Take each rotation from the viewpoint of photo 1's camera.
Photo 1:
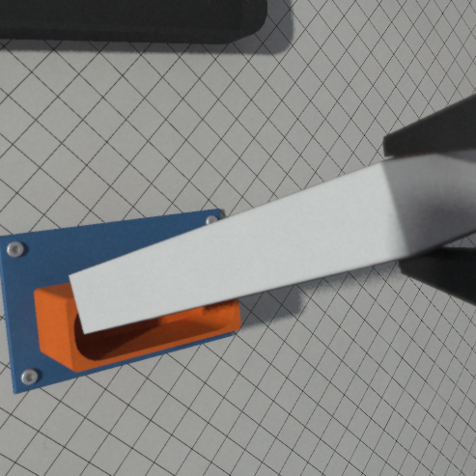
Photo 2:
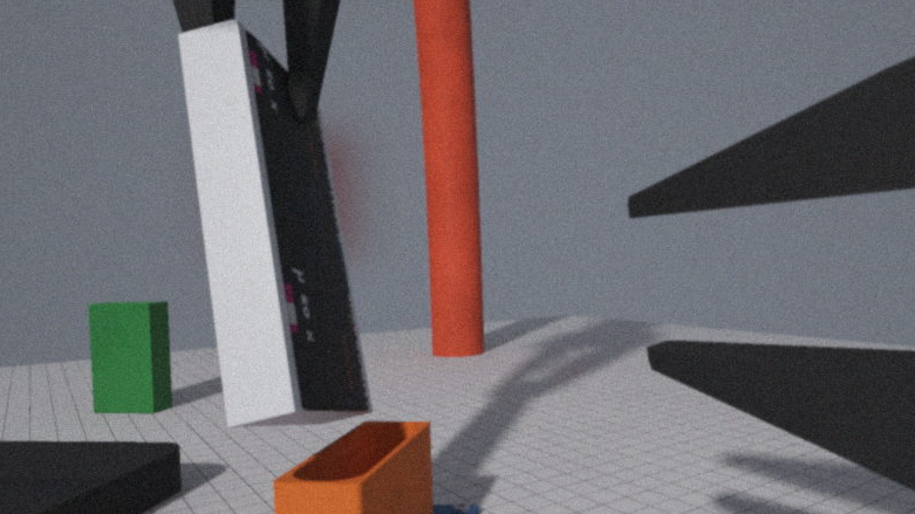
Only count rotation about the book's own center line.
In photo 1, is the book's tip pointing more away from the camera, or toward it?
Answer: Away

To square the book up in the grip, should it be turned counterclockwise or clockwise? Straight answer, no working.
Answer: Counterclockwise

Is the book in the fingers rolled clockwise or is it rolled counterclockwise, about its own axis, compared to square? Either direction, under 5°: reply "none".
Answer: none
